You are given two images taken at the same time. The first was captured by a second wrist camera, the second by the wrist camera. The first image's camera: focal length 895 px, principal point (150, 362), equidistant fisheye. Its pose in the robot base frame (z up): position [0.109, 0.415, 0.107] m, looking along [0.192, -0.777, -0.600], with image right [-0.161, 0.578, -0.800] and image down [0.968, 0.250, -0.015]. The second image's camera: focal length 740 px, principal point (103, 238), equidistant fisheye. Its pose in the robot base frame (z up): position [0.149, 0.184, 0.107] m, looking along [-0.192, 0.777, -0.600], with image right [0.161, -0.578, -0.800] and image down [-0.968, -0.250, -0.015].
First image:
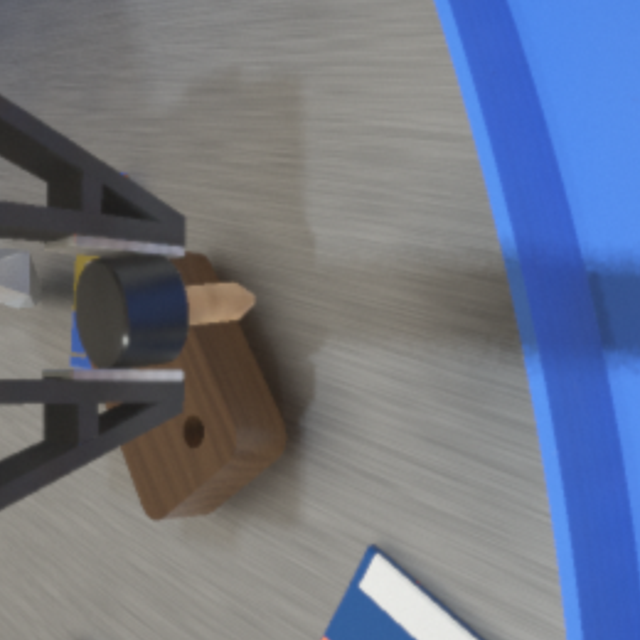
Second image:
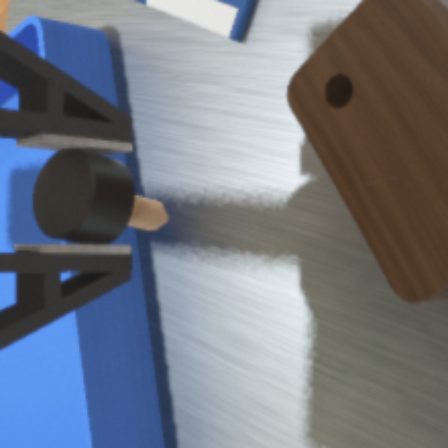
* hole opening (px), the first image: (193, 431)
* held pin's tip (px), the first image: (252, 299)
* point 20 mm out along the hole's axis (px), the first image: (117, 435)
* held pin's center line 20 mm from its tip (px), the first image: (153, 309)
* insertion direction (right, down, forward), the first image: [0.80, 0.01, 0.60]
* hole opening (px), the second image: (338, 91)
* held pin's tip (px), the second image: (165, 218)
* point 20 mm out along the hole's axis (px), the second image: (275, 73)
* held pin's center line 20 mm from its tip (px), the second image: (98, 201)
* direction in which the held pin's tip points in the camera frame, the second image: [0.71, 0.15, 0.69]
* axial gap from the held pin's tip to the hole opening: 16.0 mm
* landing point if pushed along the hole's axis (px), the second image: (216, 221)
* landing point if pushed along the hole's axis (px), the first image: (314, 304)
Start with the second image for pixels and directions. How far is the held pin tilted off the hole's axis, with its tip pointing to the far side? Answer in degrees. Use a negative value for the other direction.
5
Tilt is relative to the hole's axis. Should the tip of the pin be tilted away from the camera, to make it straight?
No
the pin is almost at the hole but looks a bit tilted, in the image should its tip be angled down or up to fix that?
its tip should be angled up.
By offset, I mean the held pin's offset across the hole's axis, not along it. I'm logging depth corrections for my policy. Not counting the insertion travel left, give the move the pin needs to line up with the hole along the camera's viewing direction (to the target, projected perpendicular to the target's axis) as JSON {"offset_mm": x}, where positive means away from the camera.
{"offset_mm": -29.7}
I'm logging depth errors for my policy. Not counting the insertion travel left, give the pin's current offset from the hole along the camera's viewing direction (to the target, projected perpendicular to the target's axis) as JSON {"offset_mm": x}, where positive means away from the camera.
{"offset_mm": 29.7}
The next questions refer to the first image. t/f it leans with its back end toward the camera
false
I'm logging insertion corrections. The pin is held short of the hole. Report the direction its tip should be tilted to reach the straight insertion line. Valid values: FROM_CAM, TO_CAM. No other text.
FROM_CAM
